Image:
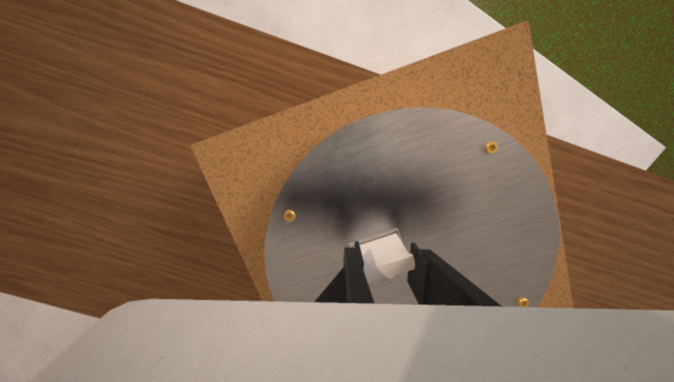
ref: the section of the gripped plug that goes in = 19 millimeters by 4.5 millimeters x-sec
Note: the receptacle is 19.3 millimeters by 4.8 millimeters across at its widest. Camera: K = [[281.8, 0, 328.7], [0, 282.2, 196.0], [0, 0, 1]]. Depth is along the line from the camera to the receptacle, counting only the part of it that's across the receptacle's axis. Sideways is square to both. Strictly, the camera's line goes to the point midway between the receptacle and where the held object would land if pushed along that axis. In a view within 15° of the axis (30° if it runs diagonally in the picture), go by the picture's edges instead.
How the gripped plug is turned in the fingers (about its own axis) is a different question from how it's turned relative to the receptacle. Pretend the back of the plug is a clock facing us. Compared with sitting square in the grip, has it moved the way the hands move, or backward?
It has moved backward, 20.7°.
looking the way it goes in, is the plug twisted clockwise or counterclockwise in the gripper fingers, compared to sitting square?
counterclockwise
